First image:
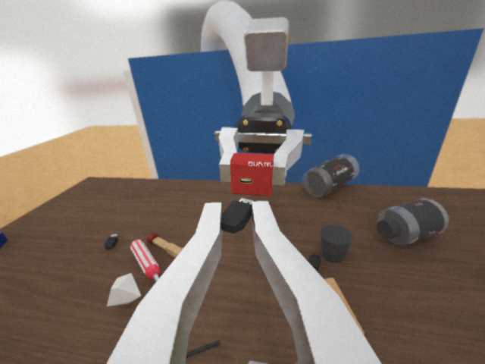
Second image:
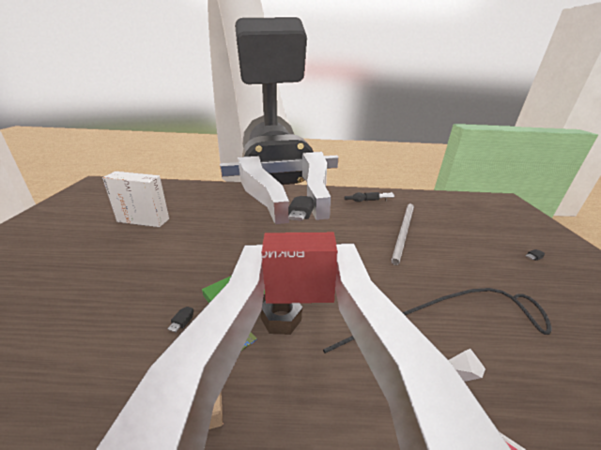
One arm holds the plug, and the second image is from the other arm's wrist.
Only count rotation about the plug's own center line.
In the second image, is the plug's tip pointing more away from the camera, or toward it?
Toward
